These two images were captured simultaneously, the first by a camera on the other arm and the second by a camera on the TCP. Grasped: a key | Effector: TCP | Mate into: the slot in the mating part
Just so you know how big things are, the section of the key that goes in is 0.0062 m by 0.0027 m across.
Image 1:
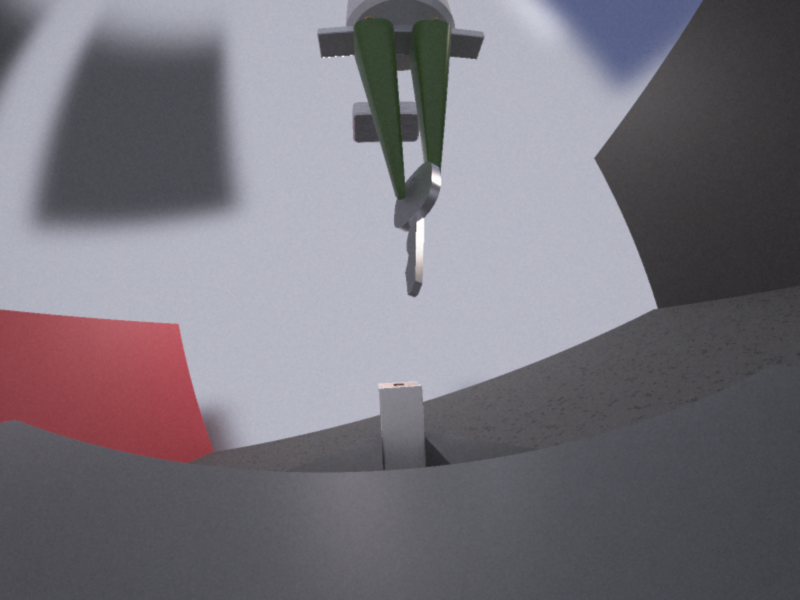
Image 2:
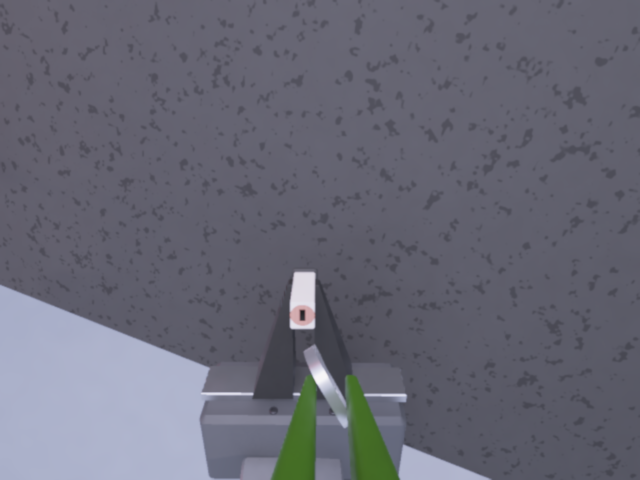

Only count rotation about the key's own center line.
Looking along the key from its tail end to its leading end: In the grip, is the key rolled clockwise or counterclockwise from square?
Counterclockwise
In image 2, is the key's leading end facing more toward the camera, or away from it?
Away
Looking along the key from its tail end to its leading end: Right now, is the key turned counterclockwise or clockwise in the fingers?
Counterclockwise
